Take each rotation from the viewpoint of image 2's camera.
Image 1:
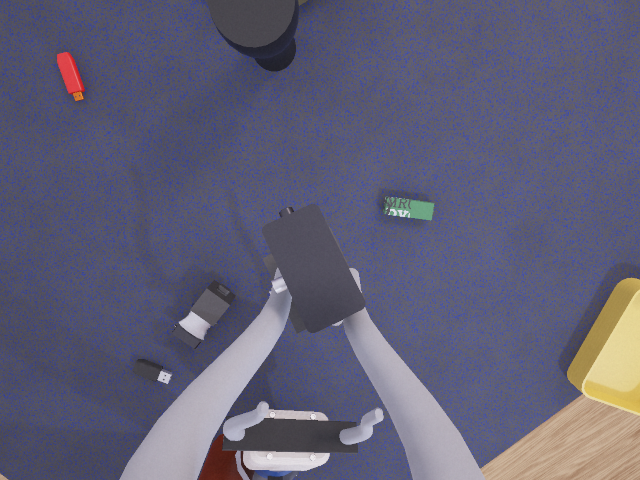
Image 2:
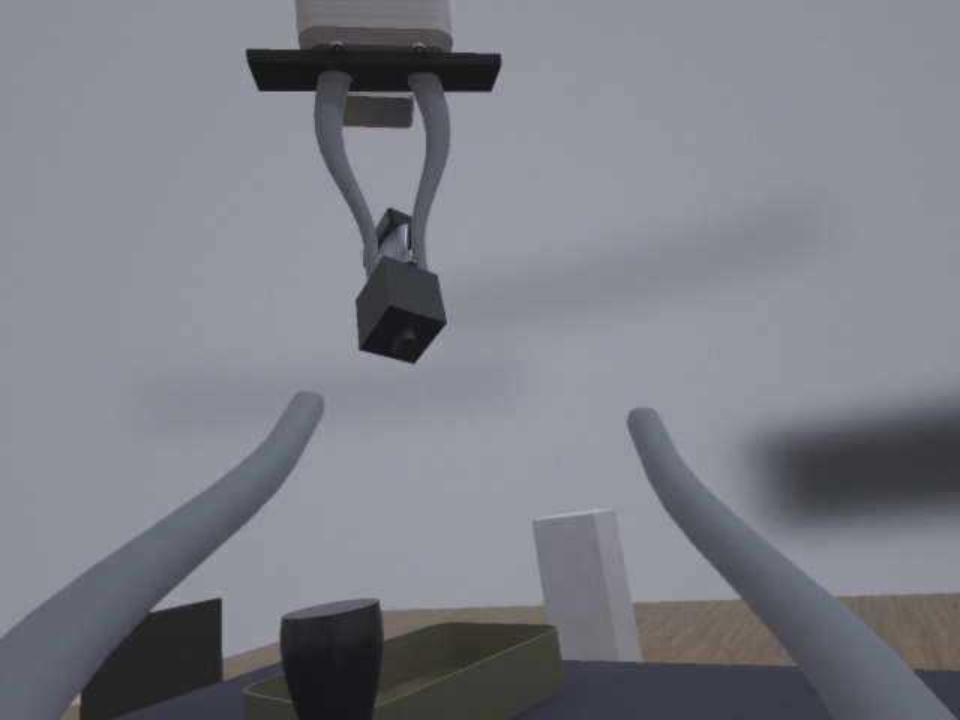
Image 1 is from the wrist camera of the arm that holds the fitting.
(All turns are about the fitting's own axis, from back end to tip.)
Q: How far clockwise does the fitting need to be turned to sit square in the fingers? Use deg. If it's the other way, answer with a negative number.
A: -28
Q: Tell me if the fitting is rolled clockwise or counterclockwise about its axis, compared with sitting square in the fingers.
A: Clockwise
